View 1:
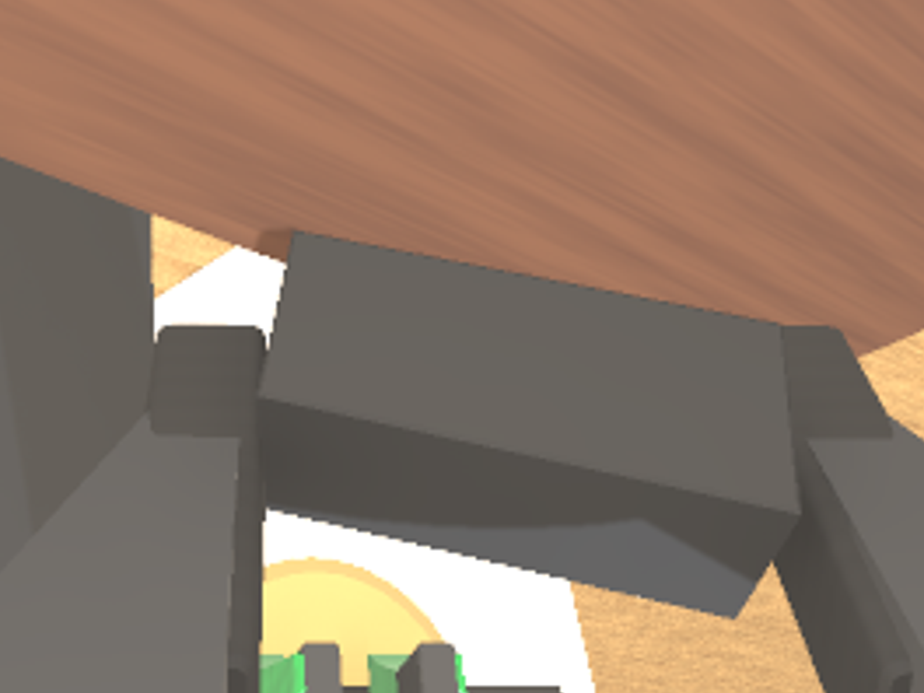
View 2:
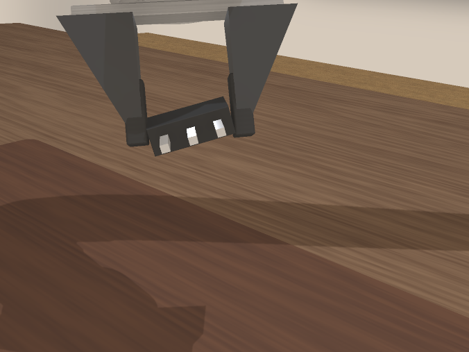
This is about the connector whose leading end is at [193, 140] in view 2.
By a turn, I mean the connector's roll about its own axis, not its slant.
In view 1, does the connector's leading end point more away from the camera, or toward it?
Away
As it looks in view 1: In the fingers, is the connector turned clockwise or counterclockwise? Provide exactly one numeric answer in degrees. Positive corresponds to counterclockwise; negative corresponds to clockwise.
-12
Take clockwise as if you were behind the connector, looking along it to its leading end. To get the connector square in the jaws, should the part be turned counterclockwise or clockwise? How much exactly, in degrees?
12 degrees counterclockwise
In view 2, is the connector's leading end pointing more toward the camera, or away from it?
Toward
